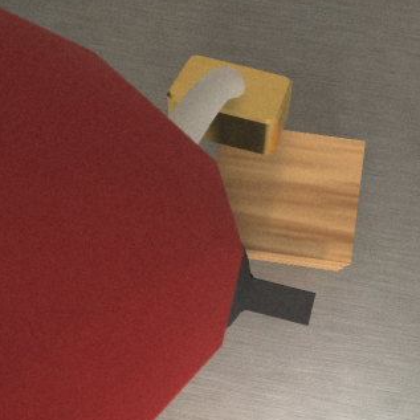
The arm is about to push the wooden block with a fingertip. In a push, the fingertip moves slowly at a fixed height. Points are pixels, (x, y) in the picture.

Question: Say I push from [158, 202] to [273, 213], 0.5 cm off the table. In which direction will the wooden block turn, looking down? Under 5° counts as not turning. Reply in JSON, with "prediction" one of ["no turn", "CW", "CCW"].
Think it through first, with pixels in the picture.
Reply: In the picture, it goes mostly right.
The center of mass is at [286, 204]. Projected to the push's height, it's at [287, 213].
The push's line passes through the center of mass.
Pushing right, through the center of mass, slides it with almost no turn.
Answer: {"prediction": "no turn"}
